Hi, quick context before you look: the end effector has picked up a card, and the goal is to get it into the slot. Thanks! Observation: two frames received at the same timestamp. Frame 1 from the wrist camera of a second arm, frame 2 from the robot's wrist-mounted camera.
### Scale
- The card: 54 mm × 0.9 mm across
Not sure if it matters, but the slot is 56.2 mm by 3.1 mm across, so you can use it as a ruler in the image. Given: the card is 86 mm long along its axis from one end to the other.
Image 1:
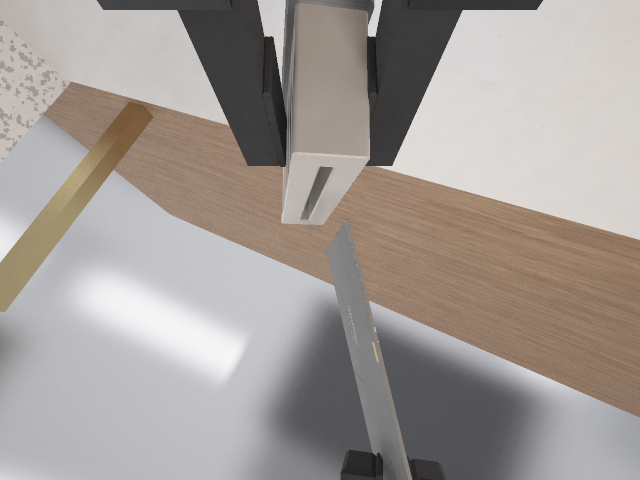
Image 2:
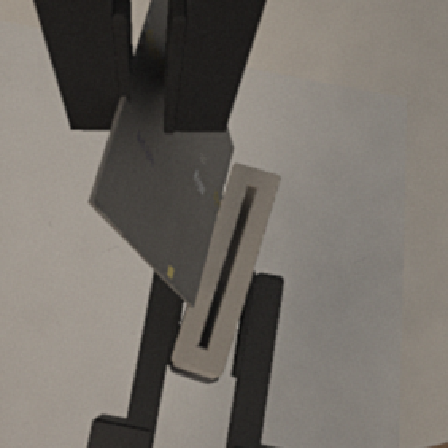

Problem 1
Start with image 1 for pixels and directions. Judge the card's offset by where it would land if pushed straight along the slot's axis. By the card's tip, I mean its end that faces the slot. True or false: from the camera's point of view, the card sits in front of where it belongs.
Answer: False

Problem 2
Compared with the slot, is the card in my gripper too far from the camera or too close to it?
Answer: It's too far from the camera.

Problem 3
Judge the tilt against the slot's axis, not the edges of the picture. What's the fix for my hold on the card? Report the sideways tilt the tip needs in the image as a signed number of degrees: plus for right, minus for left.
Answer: 13°

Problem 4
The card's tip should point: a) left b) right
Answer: b

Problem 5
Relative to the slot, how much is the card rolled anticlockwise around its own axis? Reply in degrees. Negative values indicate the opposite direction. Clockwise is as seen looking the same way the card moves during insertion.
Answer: 3

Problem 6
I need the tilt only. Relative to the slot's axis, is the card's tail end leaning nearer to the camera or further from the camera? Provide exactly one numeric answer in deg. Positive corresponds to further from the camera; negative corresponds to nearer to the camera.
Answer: 1

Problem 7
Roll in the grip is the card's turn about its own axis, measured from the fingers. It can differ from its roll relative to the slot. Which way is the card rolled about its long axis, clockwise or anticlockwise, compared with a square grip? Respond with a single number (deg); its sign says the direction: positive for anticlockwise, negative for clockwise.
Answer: -15
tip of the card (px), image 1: (334, 237)
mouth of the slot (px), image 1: (312, 200)
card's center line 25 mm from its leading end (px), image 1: (352, 313)
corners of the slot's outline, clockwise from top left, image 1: (320, 167), (334, 168), (308, 220), (300, 220)
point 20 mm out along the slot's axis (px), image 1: (311, 266)
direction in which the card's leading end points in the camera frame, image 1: [-0.22, -0.97, 0.14]
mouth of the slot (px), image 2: (228, 264)
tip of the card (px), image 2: (213, 225)
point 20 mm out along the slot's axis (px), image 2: (234, 249)
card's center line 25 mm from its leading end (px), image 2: (198, 194)
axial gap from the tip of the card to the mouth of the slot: 9.4 mm
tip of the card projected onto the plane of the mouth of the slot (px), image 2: (211, 233)
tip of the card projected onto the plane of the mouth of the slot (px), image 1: (334, 208)

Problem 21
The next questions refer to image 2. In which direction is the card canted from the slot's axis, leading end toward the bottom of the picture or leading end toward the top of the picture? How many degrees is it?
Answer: 4 degrees down

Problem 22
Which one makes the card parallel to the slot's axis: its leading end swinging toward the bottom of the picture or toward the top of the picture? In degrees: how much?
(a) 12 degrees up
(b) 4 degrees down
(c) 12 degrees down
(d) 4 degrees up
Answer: d
